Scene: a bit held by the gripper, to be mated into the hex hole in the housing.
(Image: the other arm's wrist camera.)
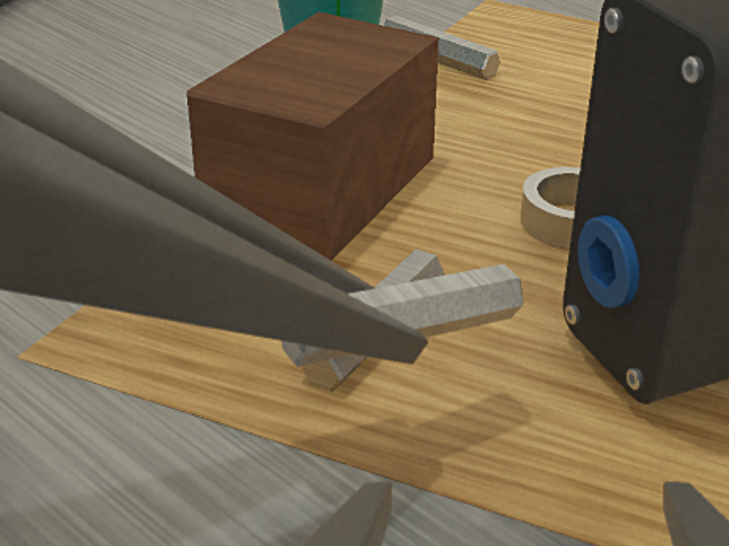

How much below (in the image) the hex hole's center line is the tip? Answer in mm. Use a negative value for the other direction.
1.1
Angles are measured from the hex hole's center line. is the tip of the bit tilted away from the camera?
yes
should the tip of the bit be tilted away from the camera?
no
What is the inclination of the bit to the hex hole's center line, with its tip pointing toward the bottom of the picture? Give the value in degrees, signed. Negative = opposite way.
1
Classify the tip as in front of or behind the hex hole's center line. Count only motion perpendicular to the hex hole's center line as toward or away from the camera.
behind
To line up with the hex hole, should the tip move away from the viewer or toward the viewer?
toward
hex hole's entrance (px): (601,263)
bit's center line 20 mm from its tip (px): (413,311)
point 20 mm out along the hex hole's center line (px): (507,285)
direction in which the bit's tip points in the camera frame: [0.81, -0.17, 0.57]
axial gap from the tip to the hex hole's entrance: 19.4 mm
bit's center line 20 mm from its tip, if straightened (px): (407,314)
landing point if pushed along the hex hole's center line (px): (600,269)
